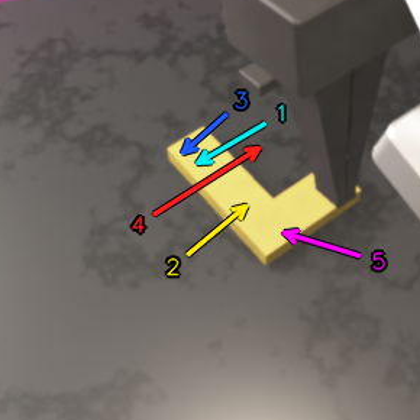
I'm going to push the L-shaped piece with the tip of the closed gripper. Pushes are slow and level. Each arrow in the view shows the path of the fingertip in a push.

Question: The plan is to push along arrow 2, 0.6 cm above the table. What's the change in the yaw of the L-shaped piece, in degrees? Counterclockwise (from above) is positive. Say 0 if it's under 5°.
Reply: 0
